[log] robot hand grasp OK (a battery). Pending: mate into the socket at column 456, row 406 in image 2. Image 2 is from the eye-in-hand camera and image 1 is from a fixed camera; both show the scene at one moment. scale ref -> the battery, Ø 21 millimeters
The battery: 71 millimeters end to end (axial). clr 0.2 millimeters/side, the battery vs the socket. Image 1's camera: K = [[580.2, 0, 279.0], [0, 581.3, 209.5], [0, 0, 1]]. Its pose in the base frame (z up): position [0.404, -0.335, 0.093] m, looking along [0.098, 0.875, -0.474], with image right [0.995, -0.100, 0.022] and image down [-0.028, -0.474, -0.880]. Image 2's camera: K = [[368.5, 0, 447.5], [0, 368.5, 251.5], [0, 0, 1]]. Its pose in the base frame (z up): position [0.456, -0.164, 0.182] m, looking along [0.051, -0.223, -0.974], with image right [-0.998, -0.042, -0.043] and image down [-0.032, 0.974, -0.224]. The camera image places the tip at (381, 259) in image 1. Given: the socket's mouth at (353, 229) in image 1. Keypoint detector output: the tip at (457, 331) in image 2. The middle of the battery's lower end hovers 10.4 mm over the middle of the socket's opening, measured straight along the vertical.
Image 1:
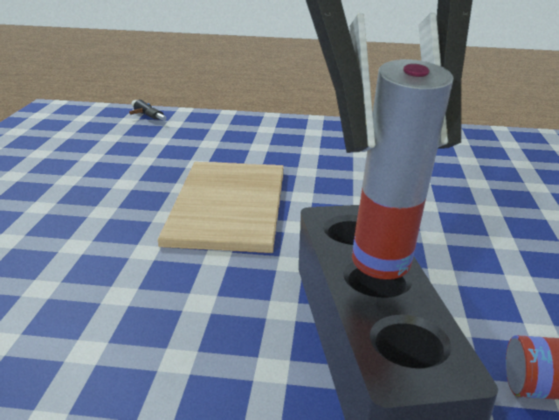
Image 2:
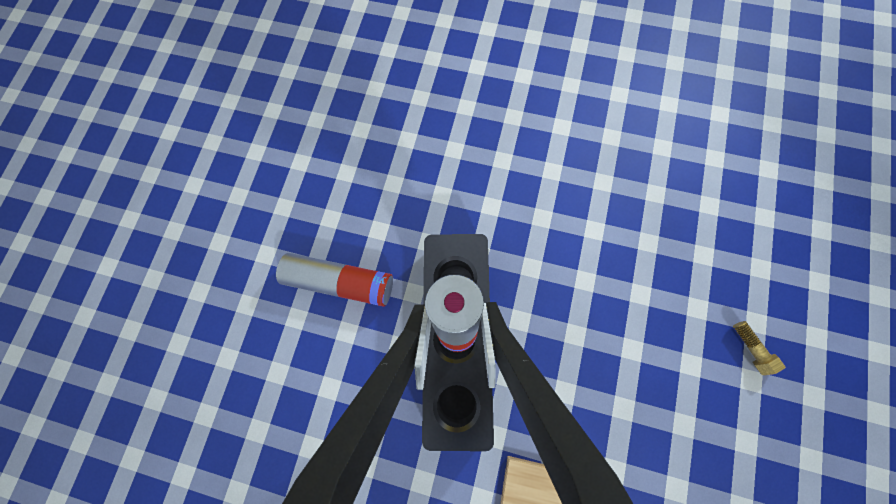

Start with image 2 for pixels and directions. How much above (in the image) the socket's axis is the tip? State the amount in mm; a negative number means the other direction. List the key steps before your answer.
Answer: Tip at (457, 331), socket at (456, 406)
Gap along the axis ≈ 10.4 mm
Pushed straight in, it lands at (457, 331)
Its miss has a component of 74.9 px toward the top of the picture
Scale that way ≈ 1.91 px/mm
Offset = 74.9 / 1.91 = 39.2 mm
=> 39.2
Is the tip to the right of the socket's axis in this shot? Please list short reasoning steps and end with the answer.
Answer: Tip at (457, 331), socket at (456, 406)
Gap along the axis ≈ 10.4 mm
Pushed straight in, it lands at (457, 331)
Its miss has a component of 1.5 px right
Scale that way ≈ 1.82 px/mm
Offset = 1.5 / 1.82 = 0.8 mm
=> yes
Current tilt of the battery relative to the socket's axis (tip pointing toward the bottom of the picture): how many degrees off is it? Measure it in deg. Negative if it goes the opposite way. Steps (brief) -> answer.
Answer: Tip at (457, 331)
50 mm back along its center line: (455, 313)
If it were straight, that would be at (455, 329)
The difference has a component of 16.2 px toward the top of the picture
At about 2.52 px/mm, that's 16.2 / 2.52 = 6.4 mm
Its rear end leans asin(6.4 / 50) = 7° that way, so its tip points toward the bottom of the picture
=> 7
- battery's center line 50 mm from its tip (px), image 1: (404, 134)
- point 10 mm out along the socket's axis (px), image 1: (355, 208)
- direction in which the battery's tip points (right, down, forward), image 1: [-0.04, 0.81, 0.58]
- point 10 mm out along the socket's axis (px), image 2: (456, 410)
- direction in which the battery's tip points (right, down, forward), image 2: [0.04, 0.35, 0.94]
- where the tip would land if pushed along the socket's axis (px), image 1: (378, 283)
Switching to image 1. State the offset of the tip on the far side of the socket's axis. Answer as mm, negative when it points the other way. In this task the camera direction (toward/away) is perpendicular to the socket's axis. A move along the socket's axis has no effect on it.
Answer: -37.5
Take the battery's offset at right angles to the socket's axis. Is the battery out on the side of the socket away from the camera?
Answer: No
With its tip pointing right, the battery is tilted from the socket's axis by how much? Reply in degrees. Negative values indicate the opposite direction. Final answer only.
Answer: -2
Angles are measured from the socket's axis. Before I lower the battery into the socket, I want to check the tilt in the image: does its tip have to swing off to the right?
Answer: Yes
